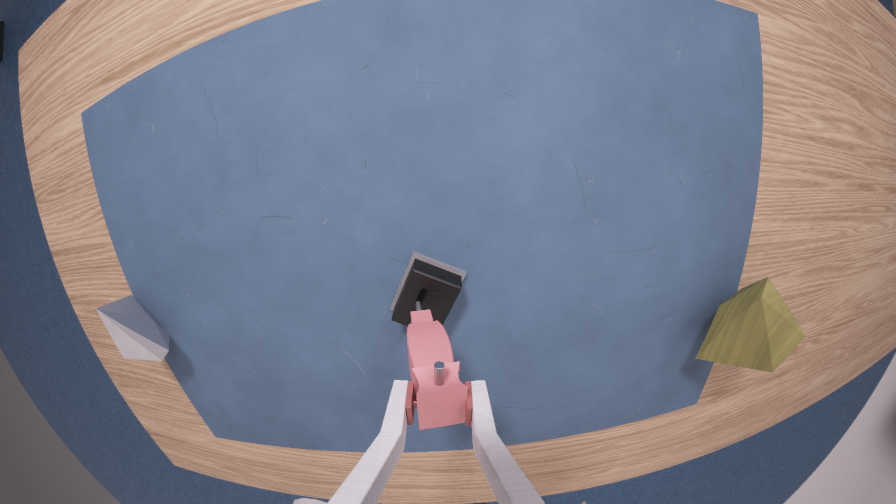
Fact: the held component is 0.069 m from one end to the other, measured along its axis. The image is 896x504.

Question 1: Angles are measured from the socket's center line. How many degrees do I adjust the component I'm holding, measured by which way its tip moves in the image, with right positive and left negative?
13°

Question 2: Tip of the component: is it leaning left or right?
Left.

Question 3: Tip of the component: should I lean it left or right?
Right.

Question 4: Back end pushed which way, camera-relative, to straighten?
Toward the camera.

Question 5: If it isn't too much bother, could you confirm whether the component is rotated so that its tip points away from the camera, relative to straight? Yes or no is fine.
No

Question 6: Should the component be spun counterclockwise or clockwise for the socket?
Clockwise

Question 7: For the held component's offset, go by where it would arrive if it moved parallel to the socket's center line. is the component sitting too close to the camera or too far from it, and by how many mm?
too far from the camera, 3.9 mm

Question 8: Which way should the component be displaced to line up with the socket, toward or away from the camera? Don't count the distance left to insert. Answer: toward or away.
toward

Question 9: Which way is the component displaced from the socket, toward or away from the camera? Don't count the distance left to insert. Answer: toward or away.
away
